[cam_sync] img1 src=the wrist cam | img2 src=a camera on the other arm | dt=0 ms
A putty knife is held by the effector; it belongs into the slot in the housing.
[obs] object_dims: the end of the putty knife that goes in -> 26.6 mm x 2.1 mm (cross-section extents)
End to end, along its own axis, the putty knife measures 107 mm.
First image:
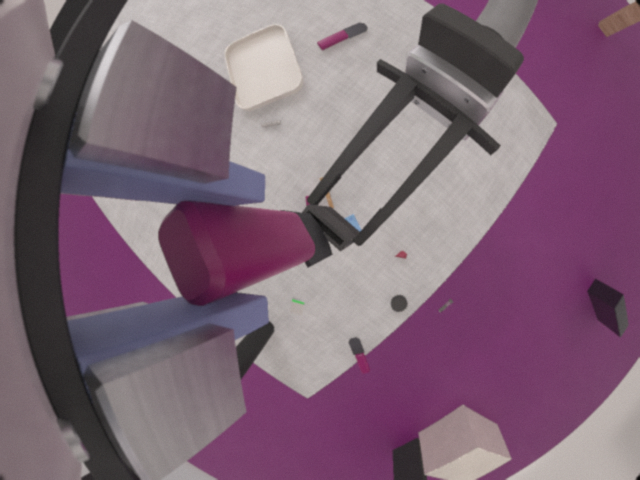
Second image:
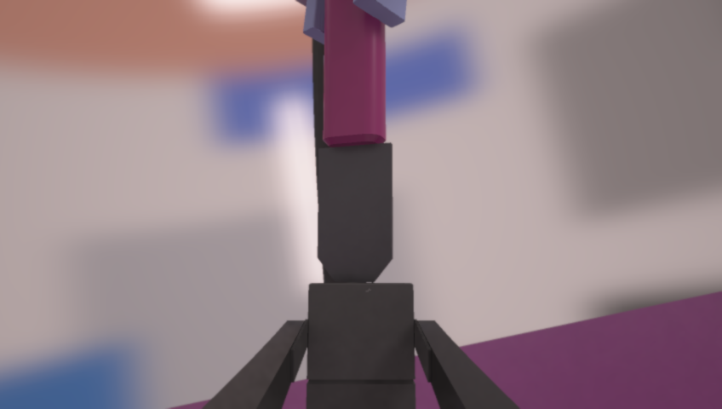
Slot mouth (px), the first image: (324, 227)
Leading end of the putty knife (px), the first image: (323, 234)
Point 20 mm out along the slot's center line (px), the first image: (312, 229)
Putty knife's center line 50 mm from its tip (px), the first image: (290, 239)
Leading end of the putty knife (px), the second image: (354, 282)
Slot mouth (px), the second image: (361, 283)
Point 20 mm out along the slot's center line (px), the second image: (361, 222)
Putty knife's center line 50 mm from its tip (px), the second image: (354, 136)
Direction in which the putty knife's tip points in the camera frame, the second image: [0.00, 0.99, -0.11]
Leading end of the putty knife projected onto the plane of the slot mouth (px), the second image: (354, 282)
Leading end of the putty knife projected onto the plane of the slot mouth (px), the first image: (323, 234)
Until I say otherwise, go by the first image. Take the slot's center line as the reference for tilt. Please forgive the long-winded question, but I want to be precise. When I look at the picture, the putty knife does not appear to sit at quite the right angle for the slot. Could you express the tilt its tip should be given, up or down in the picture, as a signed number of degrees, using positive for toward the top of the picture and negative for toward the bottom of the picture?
+2°
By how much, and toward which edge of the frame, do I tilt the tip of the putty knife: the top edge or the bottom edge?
2° toward the top edge
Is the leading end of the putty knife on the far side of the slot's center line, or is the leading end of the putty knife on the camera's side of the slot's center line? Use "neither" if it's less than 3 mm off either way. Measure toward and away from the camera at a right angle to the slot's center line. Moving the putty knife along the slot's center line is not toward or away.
neither
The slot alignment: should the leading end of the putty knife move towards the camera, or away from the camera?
Towards
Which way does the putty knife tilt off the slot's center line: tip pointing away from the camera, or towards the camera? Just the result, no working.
Away
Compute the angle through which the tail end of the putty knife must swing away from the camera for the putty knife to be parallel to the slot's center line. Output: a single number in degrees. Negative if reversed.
2
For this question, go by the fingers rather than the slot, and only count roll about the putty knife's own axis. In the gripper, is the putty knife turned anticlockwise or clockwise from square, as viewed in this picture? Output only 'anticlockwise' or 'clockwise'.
anticlockwise
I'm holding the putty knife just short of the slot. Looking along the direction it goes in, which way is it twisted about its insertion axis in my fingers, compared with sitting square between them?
Counterclockwise
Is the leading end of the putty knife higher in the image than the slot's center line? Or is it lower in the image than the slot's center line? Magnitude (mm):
Lower, 3.8 mm
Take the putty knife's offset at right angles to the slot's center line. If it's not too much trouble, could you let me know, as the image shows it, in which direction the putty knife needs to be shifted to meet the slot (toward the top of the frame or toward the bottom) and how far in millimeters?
Toward the top of the frame, 3.8 mm
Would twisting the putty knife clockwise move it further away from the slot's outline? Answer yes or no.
Yes
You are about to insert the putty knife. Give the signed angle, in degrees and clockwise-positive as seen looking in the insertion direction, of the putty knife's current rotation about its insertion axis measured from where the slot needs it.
+19°
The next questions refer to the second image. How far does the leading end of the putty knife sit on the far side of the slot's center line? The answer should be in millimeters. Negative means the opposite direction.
3.3
